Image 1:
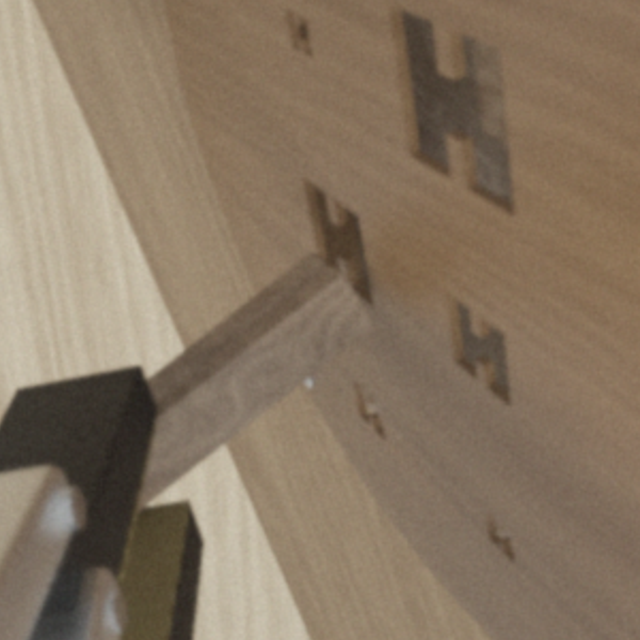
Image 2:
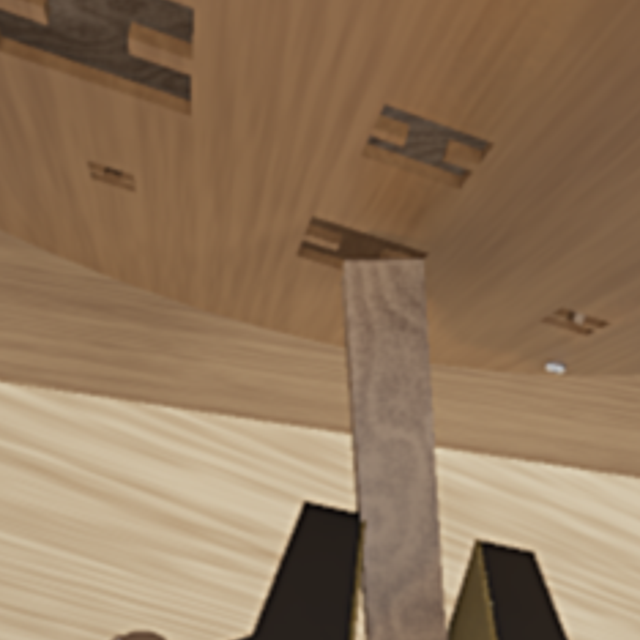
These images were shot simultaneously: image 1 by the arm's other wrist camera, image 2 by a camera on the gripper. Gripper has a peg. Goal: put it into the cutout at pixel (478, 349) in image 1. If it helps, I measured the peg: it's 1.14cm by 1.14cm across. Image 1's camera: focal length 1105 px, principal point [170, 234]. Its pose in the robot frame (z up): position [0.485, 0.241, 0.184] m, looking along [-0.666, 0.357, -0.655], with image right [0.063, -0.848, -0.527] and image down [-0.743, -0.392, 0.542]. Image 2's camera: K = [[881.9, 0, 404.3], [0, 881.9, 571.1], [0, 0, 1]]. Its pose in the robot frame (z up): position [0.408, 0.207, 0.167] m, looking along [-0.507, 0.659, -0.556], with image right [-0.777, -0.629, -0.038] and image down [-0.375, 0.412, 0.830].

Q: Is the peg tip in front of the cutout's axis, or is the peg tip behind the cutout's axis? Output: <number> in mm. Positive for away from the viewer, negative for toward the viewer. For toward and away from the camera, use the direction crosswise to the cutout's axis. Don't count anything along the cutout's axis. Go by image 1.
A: 23.6
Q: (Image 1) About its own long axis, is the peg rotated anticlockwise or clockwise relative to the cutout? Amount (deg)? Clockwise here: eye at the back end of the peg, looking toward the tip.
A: 8° anticlockwise
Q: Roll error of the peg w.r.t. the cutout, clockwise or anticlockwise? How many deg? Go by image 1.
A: 8° anticlockwise
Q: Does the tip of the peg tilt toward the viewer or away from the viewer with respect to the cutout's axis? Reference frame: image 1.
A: Toward
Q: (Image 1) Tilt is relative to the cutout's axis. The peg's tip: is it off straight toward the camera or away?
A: Toward, by 12°.
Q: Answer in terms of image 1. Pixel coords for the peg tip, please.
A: [344, 287]
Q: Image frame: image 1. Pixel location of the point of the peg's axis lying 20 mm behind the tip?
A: [247, 362]
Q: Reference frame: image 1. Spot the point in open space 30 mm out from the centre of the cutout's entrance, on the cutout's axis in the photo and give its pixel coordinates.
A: [294, 441]
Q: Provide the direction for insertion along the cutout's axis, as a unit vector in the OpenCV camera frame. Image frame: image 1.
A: [0.89, -0.39, 0.24]
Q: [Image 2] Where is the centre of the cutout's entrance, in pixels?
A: [424, 150]
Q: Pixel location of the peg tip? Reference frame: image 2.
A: [380, 269]
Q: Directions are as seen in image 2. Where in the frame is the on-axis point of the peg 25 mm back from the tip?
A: [391, 437]
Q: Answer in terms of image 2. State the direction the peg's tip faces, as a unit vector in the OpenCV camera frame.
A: [-0.06, -1.00, -0.06]
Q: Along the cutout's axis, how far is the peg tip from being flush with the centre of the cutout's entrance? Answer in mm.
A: 4.7 mm
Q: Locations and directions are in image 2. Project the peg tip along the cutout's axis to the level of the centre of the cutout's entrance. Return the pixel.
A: [387, 239]
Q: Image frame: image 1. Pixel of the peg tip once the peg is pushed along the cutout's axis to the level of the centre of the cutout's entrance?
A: [368, 275]
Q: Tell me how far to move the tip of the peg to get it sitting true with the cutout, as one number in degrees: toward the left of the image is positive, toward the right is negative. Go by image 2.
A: -16°
